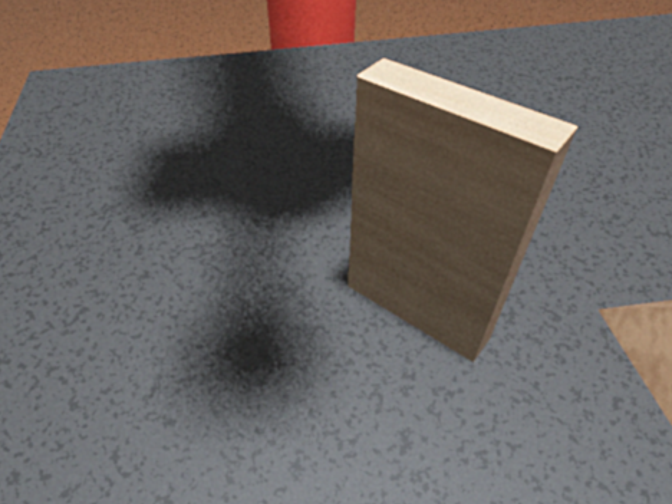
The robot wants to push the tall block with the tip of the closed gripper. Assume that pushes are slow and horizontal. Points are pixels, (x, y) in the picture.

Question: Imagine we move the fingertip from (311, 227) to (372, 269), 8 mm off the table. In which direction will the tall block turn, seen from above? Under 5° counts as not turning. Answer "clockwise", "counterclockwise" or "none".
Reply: none
